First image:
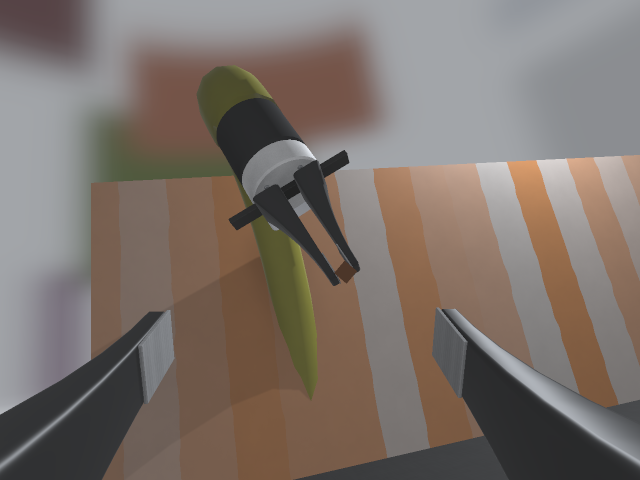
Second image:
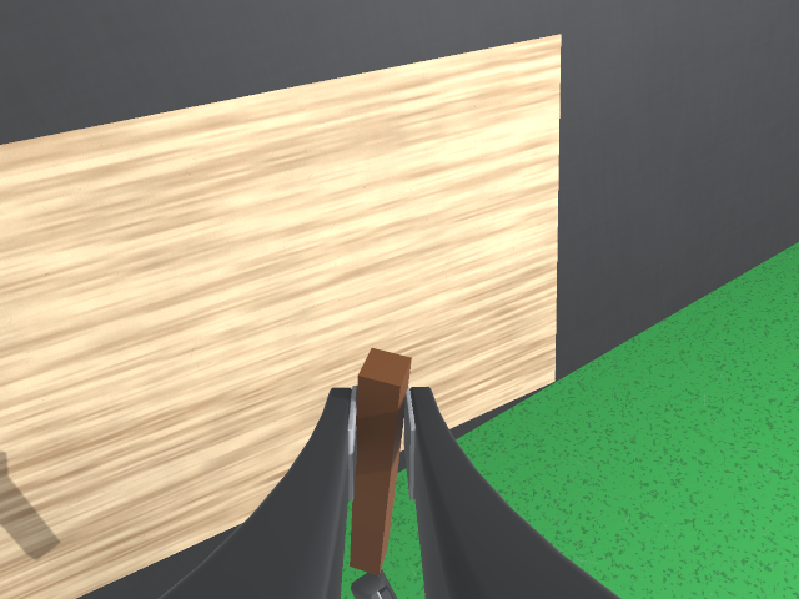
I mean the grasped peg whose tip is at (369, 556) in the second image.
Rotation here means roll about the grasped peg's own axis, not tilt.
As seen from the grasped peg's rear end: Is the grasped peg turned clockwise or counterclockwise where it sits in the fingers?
clockwise

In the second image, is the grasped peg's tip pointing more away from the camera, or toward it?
away

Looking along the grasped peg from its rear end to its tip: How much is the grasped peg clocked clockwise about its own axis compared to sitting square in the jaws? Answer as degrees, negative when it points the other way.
18

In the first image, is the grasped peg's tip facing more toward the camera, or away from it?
toward
